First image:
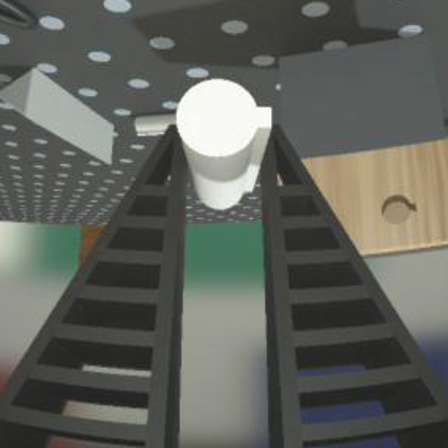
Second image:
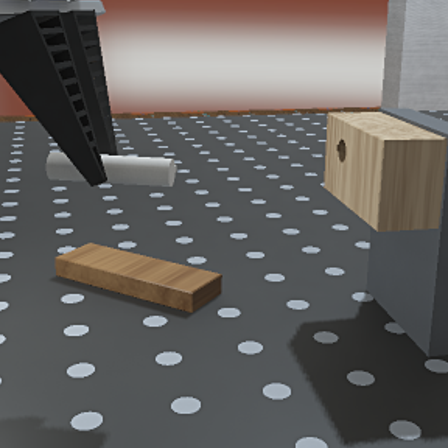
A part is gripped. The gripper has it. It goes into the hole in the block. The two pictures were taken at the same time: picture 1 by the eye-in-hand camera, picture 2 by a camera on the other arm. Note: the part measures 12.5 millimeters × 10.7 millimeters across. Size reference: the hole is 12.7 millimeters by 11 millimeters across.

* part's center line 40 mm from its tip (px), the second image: (70, 166)
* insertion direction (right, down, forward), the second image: [0.97, -0.04, 0.22]
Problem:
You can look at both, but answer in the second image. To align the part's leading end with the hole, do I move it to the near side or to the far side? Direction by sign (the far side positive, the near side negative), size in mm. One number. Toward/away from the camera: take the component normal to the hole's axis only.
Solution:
37.4
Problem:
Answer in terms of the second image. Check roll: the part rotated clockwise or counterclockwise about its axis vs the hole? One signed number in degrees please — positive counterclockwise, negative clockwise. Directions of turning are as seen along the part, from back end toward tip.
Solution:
0
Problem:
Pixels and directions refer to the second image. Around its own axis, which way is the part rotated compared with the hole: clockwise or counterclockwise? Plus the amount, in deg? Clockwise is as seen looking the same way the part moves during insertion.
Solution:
0°
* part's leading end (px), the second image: (171, 172)
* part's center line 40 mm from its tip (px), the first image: (217, 133)
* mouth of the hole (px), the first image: (396, 209)
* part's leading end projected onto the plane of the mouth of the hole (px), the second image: (373, 166)
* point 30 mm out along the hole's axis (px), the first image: (395, 197)
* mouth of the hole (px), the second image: (341, 150)
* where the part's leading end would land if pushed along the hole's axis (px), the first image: (295, 224)
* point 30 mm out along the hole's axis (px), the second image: (279, 152)
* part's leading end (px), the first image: (220, 185)
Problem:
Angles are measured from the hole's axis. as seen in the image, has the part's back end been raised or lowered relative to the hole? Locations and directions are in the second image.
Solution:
it's been raised.
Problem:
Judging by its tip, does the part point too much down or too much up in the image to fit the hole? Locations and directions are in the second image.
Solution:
down
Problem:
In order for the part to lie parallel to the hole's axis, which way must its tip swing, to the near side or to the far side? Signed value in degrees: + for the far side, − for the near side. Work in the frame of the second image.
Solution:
19
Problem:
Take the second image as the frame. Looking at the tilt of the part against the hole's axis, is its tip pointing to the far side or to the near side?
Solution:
near side
